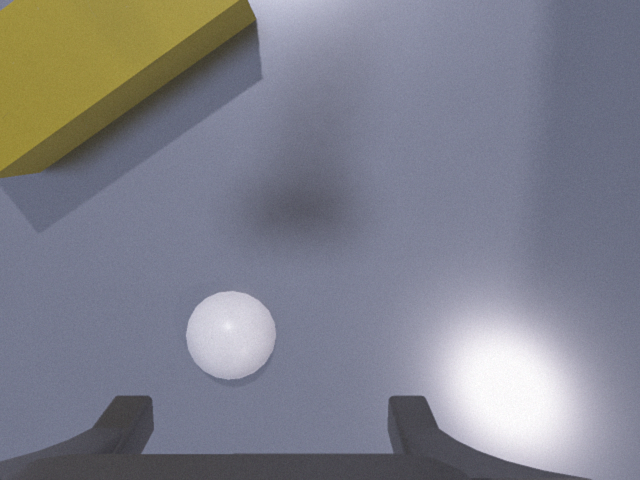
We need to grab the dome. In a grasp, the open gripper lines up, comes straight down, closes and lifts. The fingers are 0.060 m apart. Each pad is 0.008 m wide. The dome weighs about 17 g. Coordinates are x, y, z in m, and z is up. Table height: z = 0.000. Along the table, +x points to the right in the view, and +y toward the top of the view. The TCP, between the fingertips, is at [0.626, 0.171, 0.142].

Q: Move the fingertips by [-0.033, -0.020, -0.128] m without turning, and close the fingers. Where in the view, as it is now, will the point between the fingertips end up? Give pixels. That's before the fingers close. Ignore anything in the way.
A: [227, 314]

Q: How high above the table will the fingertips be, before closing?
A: 0.014 m

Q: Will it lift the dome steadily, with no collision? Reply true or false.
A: false
